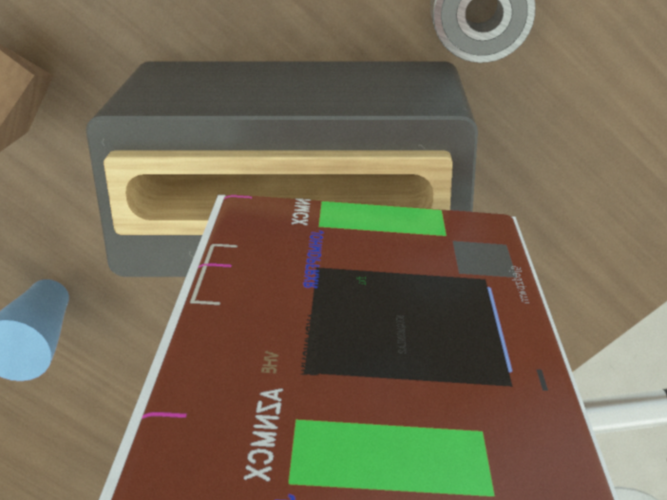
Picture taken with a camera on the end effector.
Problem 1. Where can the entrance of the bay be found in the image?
[279, 197]
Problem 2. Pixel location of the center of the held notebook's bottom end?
[368, 220]
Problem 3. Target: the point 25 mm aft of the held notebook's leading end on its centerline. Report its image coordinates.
[368, 268]
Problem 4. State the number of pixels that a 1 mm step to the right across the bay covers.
3.5
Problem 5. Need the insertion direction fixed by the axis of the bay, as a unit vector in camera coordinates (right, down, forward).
[0.00, -0.42, 0.91]
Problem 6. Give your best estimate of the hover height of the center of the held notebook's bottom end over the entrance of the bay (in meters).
0.006
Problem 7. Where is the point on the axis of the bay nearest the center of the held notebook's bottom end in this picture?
[277, 206]
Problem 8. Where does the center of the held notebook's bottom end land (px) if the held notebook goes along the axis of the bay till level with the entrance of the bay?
[368, 211]
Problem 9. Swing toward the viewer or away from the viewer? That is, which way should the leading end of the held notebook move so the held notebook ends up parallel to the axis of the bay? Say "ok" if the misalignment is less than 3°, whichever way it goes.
ok
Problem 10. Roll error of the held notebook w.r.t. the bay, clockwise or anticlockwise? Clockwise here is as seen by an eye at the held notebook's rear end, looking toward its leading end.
clockwise
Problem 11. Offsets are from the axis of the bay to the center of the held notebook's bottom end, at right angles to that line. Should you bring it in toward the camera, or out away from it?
In toward the camera
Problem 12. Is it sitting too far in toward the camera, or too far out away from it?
Too far out away from it
